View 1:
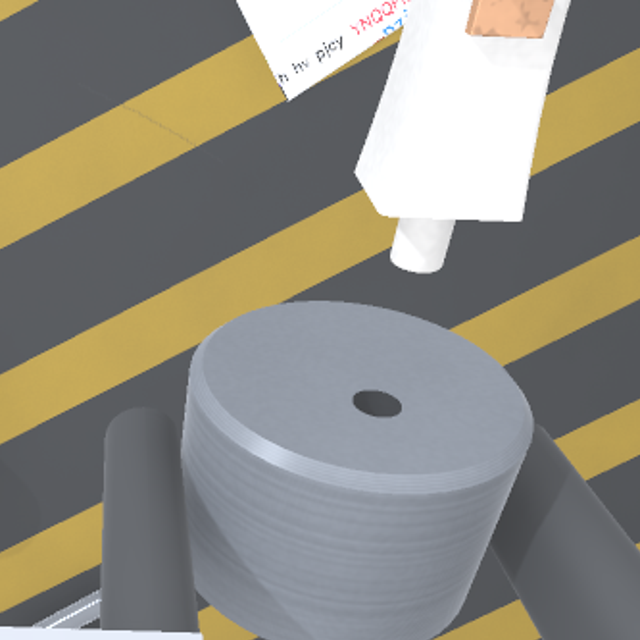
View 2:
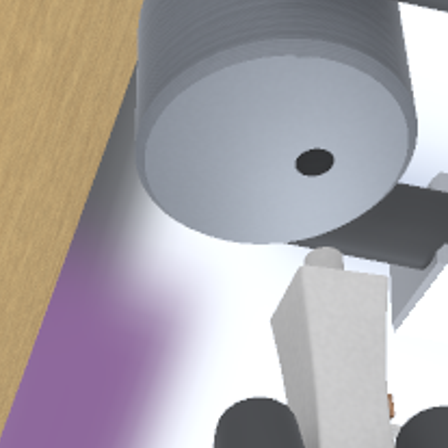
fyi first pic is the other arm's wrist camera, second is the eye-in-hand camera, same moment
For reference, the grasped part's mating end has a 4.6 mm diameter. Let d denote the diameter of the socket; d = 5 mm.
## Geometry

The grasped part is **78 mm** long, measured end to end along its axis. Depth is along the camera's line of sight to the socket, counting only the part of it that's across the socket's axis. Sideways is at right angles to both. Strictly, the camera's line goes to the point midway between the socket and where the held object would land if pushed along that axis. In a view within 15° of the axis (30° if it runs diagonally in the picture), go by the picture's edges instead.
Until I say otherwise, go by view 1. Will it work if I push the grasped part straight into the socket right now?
Yes. It's lined up and straight, so push it straight in.
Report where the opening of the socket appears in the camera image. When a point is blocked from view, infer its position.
(377, 403)
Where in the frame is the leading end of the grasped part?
(415, 261)
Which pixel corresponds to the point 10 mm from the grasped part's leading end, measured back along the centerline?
(445, 151)
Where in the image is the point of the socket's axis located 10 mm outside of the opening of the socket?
(400, 316)
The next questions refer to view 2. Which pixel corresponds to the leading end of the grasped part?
(323, 258)
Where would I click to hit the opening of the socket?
(314, 162)
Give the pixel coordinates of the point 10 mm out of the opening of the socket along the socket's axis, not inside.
(320, 222)
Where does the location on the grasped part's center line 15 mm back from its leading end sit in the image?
(332, 362)
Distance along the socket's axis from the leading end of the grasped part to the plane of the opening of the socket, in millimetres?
15.6 mm
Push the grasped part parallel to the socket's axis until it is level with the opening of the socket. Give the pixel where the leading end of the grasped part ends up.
(314, 162)
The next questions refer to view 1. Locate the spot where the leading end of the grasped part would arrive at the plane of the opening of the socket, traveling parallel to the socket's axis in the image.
(377, 403)
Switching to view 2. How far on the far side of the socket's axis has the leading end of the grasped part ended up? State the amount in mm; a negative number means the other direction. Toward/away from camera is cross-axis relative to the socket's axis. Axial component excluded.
0.0
